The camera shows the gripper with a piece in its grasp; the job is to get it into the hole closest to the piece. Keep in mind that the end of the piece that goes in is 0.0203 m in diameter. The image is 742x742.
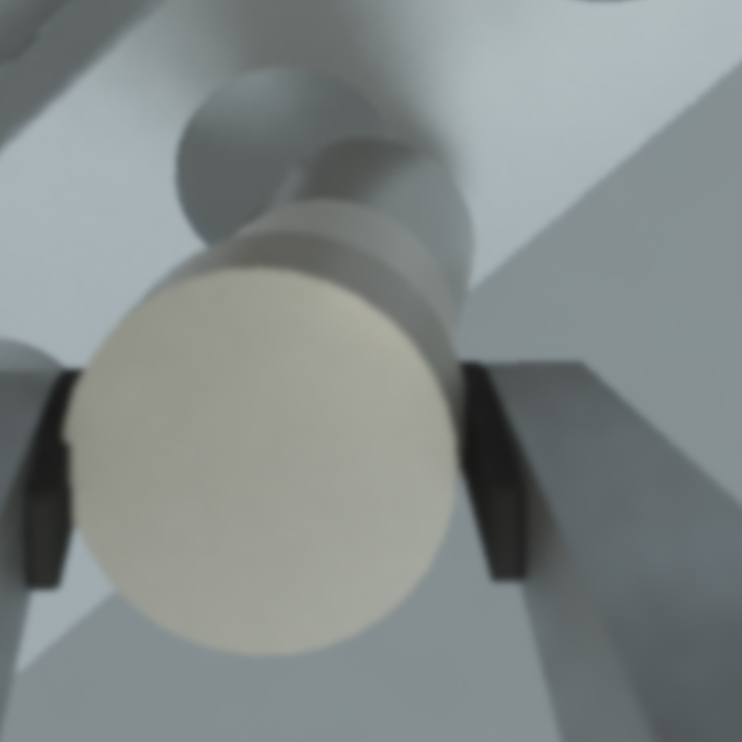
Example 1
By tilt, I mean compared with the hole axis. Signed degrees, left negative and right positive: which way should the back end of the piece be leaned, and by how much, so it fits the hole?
+6°
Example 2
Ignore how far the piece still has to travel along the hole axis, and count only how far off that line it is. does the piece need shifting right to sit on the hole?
no
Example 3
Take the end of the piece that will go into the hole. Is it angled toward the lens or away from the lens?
Away from the lens
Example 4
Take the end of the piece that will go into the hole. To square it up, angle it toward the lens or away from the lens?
Toward the lens
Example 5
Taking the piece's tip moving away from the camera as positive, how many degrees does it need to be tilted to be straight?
-13°
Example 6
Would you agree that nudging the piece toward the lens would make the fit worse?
No
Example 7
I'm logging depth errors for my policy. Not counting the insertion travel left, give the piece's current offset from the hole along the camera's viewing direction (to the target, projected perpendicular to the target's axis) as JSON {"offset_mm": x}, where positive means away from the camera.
{"offset_mm": 3.4}
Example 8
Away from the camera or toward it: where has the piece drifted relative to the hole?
Away from it
